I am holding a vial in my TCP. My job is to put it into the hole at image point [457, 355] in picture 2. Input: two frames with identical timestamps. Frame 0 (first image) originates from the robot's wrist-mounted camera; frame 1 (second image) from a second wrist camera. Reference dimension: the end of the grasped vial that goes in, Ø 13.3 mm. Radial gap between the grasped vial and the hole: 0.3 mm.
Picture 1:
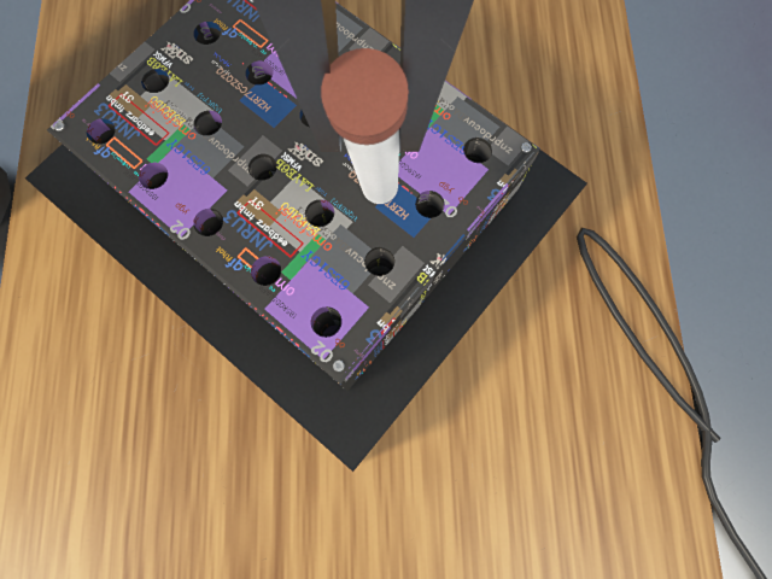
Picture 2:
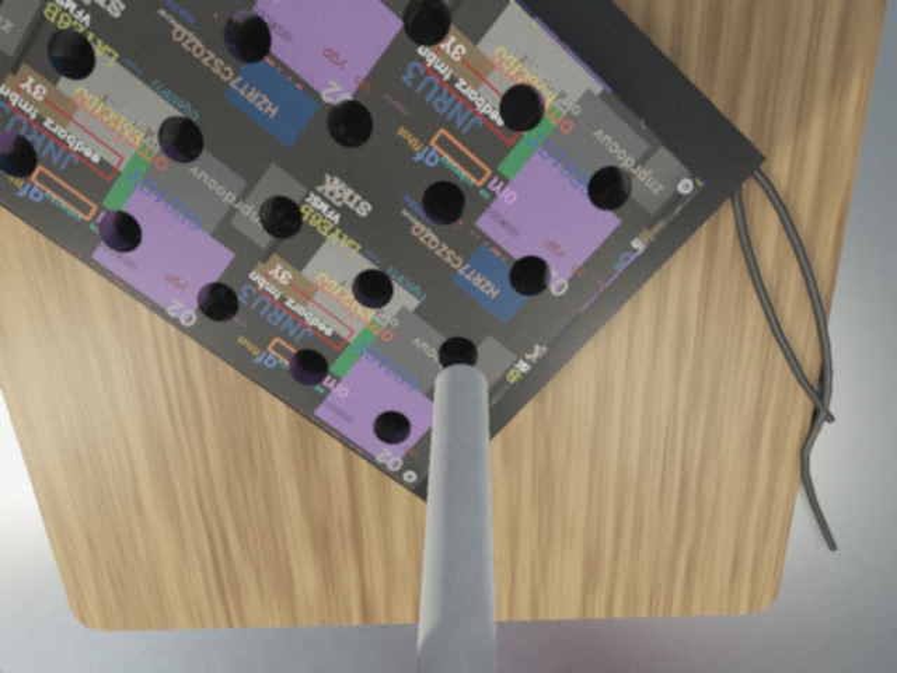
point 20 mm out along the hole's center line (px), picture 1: x=379, y=247
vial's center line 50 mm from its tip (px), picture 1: x=375, y=155
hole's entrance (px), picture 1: x=379, y=261
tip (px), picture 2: x=461, y=382
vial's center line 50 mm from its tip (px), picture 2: x=458, y=550
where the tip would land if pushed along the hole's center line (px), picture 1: x=381, y=233
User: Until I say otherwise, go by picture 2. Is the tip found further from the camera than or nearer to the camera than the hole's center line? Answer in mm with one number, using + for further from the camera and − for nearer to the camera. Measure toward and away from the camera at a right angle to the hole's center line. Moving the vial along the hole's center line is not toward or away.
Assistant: -13
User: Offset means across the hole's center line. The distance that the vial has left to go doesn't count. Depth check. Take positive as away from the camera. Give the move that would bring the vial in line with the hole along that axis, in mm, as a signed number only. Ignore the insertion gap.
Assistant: +13
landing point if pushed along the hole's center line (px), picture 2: x=460, y=318
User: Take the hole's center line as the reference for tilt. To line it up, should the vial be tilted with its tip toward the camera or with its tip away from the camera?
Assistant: Tilt it 15° with its tip away from the camera.
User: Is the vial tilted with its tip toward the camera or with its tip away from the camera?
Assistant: It's tilted 15° with its tip toward the camera.
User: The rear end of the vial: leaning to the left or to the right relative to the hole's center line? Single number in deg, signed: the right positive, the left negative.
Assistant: -1
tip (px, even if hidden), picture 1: x=380, y=186
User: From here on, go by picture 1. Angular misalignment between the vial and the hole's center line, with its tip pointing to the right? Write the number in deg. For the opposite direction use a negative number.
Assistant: 1
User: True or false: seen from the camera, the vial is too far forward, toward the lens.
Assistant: False
